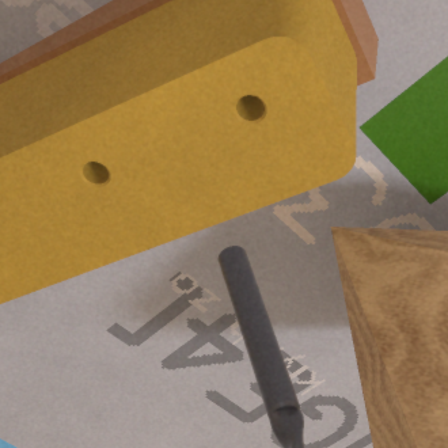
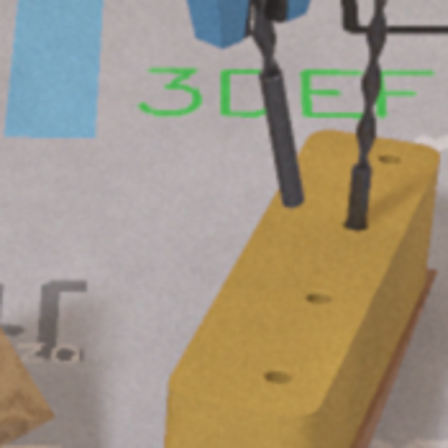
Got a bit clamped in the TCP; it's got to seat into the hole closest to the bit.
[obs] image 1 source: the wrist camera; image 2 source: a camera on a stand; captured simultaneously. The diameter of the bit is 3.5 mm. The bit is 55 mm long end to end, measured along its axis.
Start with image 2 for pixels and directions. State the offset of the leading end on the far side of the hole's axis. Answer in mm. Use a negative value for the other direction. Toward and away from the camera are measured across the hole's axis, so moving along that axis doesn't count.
0.0
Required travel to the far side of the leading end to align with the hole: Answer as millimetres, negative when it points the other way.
0.0
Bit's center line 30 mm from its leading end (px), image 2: (264, 43)
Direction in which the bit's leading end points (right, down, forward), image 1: [-0.26, -0.78, 0.57]
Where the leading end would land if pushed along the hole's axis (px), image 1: (250, 110)
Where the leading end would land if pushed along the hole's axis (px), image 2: (277, 375)
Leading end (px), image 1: (231, 255)
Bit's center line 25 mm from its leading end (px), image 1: (285, 415)
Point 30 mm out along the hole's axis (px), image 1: (231, 253)
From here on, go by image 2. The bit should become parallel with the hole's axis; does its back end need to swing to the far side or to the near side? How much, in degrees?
Far side, 14°
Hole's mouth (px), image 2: (278, 375)
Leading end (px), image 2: (293, 202)
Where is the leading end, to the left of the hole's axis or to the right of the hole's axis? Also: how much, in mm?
Left, 0.1 mm
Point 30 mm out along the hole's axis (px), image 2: (294, 204)
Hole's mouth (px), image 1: (250, 109)
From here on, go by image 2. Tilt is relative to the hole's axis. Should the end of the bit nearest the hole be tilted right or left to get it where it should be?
left
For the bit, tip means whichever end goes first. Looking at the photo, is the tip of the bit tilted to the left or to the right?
To the right.
